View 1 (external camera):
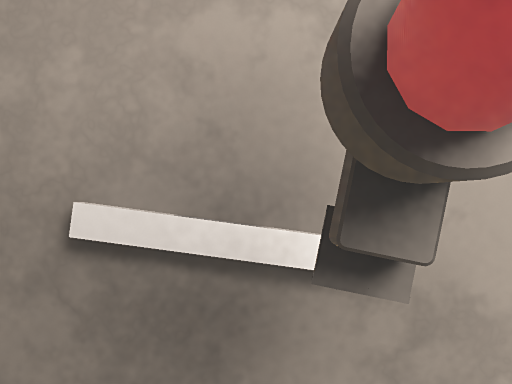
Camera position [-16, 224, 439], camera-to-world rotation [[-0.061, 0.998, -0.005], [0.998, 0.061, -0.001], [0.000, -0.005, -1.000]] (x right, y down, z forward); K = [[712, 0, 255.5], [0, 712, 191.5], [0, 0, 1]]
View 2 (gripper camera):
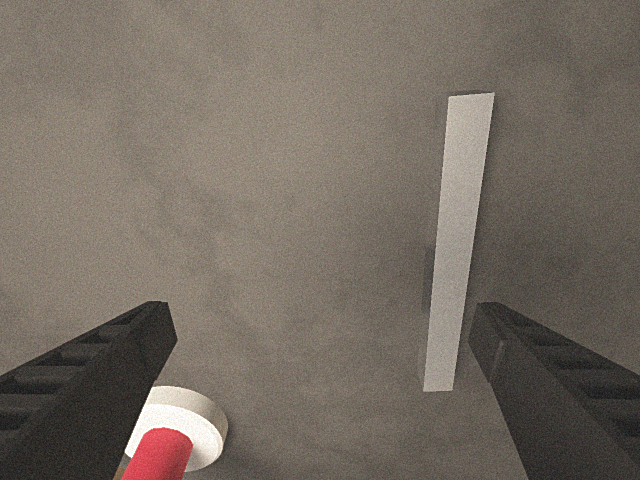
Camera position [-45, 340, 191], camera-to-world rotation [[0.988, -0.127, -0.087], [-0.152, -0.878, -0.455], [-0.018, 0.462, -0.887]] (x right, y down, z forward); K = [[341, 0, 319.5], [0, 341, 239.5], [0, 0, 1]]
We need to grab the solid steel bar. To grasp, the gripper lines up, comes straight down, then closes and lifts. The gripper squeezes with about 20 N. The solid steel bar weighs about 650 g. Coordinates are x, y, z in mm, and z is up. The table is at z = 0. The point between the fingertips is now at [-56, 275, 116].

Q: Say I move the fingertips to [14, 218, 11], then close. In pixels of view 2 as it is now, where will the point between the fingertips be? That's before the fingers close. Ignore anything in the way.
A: [449, 266]

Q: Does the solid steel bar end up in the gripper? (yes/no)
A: yes

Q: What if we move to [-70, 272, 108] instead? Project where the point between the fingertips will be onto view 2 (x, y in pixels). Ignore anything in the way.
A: [278, 316]

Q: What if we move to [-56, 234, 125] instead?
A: [340, 440]

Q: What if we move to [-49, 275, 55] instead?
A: [337, 227]

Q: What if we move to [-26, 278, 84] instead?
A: [405, 246]
